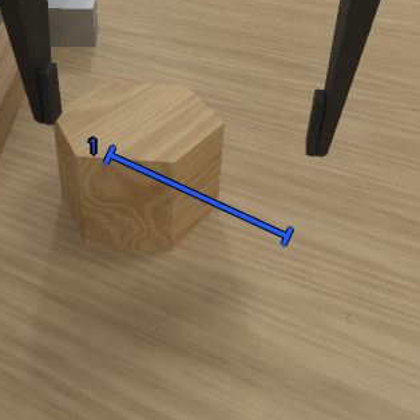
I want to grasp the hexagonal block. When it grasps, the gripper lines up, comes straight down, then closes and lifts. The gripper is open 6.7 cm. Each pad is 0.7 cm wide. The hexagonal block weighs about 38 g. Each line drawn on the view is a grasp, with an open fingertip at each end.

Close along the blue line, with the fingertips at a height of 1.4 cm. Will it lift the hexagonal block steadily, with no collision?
No
